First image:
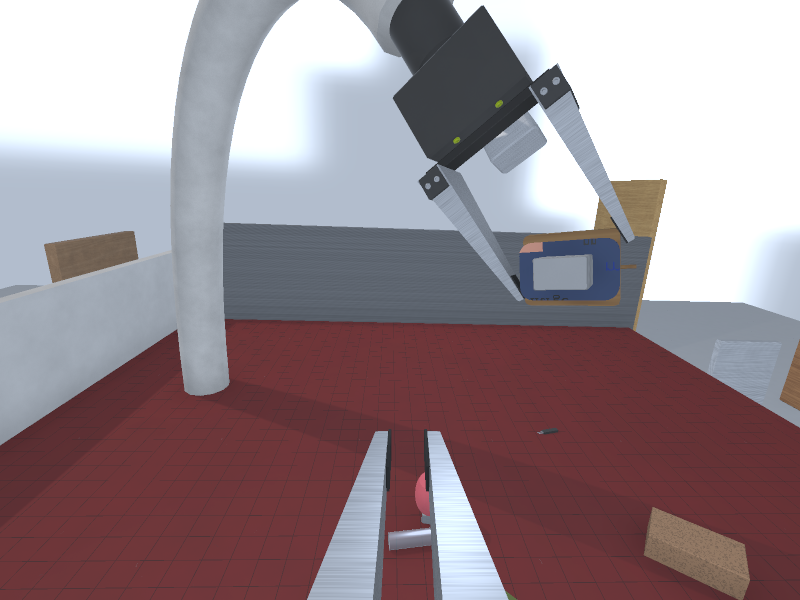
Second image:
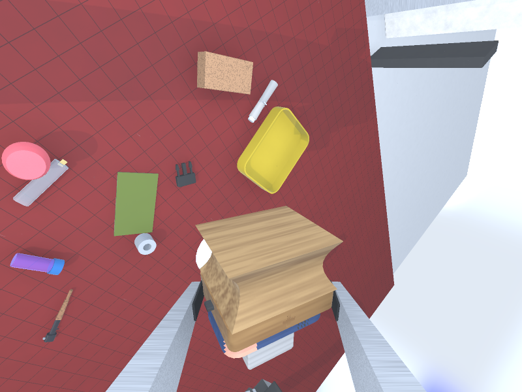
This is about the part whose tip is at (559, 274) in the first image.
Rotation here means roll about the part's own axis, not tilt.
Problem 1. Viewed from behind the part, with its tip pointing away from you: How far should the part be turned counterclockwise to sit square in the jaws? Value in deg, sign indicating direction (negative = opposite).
-29

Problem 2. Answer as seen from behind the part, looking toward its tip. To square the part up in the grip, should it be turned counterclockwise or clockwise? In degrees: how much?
29° clockwise
